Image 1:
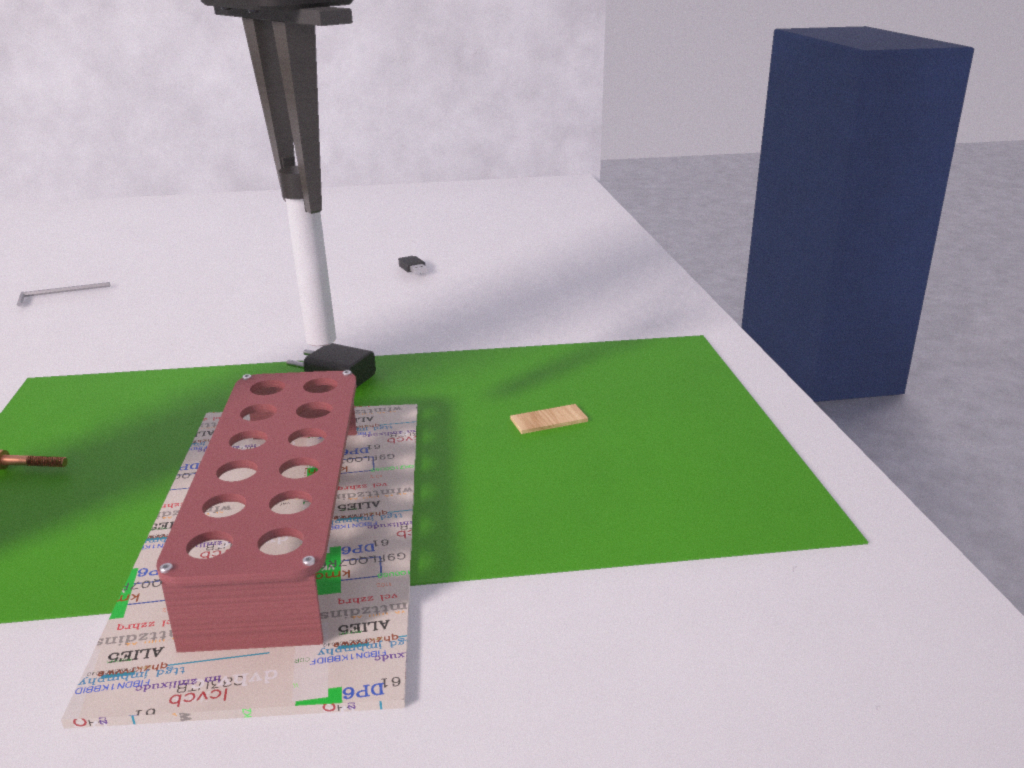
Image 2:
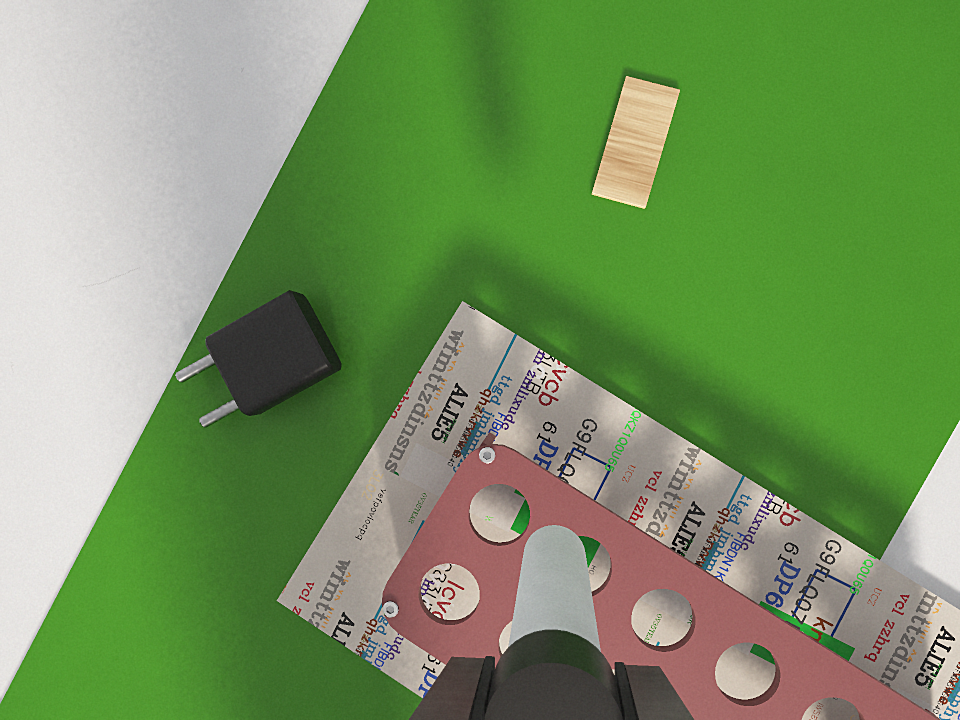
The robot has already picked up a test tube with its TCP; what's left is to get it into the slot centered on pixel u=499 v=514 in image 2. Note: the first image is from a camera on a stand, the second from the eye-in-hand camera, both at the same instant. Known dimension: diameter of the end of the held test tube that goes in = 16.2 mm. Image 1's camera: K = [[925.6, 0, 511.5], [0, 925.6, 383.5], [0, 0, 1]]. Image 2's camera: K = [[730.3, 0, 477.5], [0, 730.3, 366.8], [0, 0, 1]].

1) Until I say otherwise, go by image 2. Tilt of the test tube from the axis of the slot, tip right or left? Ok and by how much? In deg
1.5° right

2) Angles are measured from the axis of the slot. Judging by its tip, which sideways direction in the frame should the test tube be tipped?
Left

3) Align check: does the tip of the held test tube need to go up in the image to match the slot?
yes

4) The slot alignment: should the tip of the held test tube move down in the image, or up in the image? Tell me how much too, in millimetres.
3 mm up

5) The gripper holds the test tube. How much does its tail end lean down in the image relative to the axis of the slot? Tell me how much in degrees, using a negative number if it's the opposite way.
0.7
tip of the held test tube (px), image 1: [321, 341]
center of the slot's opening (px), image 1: [320, 385]
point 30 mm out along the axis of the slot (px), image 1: [314, 337]
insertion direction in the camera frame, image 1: [0.01, 0.89, 0.45]
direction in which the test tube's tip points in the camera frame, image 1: [0.03, 0.90, 0.43]
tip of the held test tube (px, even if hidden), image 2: [554, 554]
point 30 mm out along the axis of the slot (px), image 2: [493, 537]
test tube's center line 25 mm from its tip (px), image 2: [554, 583]
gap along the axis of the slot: 34 mm
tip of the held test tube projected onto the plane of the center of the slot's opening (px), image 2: [551, 526]
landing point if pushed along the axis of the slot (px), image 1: [327, 397]

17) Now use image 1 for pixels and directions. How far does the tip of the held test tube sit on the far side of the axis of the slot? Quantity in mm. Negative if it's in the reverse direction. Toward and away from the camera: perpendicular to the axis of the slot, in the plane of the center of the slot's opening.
-16

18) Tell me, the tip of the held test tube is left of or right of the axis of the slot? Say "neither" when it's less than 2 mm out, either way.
right
